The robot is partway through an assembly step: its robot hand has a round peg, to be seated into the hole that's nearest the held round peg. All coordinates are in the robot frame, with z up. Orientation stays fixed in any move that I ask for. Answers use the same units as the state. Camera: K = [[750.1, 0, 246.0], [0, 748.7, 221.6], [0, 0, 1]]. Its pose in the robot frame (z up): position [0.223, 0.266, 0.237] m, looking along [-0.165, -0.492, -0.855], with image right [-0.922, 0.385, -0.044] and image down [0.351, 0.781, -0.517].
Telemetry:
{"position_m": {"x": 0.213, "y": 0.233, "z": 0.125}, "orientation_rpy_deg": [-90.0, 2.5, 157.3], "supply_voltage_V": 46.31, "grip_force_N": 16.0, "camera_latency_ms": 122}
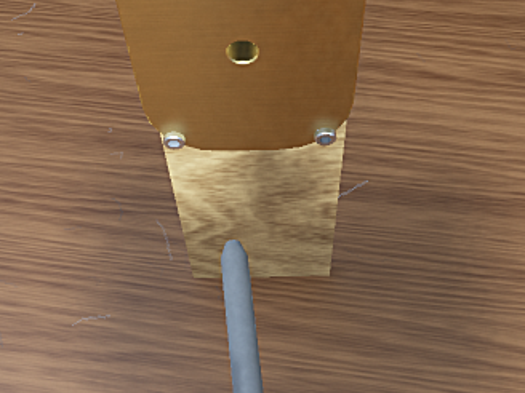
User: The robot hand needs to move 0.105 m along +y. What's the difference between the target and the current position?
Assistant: {"x": 0.000, "y": 0.105, "z": 0.000}
